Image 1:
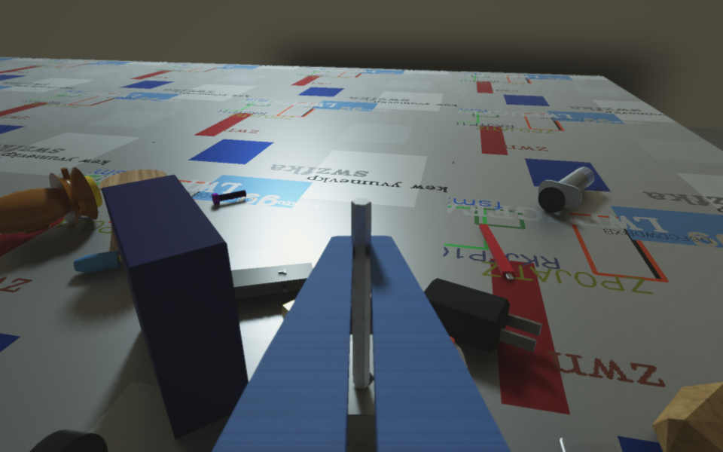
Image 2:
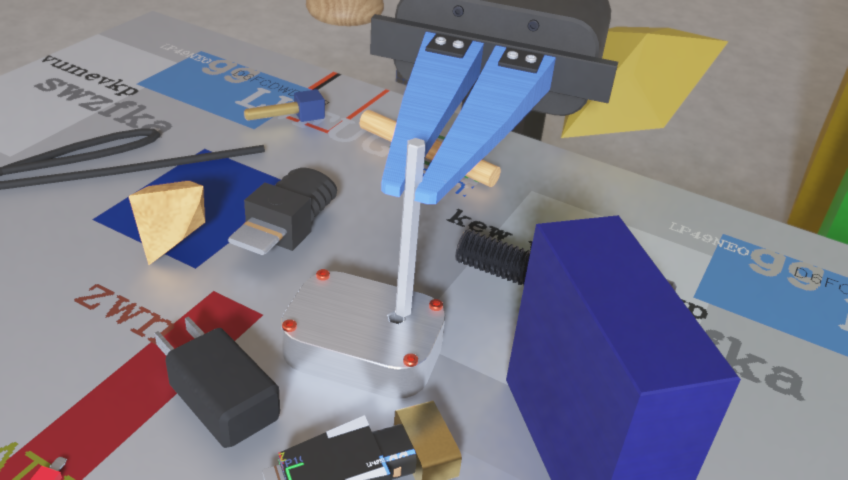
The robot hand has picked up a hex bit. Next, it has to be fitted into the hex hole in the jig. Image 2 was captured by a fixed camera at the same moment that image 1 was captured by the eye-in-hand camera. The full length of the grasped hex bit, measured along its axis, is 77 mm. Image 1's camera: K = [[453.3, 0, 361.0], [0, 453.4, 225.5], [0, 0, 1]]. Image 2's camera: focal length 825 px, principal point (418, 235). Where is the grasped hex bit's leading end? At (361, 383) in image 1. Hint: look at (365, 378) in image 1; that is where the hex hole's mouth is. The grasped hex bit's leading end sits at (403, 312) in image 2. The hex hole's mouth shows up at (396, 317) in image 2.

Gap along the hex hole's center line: 0.6 mm
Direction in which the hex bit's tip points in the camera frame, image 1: [0.00, 0.89, 0.46]
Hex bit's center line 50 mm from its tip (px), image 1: (361, 274)
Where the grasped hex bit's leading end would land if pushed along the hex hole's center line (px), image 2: (402, 313)
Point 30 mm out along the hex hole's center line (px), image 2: (401, 257)
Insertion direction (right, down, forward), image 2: [-0.07, 0.79, 0.61]
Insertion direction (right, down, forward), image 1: [0.00, 0.89, 0.46]
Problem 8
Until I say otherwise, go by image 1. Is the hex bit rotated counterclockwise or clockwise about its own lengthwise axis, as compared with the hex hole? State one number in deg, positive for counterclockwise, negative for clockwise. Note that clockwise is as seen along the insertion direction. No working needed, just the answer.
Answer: -6
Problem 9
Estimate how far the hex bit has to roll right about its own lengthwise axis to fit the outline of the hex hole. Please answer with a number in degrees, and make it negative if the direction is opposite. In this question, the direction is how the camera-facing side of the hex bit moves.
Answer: +6
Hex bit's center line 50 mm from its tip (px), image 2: (411, 207)
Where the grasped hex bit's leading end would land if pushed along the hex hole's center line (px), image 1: (361, 384)
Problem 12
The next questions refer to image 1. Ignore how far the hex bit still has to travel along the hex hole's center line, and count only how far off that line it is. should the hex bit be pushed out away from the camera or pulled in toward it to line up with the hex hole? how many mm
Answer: pushed out away from the camera, 3.1 mm
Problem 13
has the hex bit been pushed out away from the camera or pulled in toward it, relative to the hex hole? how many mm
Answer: pulled in toward the camera, 3.1 mm
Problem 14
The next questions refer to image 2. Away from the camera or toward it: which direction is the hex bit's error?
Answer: Away from the camera.
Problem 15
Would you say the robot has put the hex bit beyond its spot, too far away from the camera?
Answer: Yes
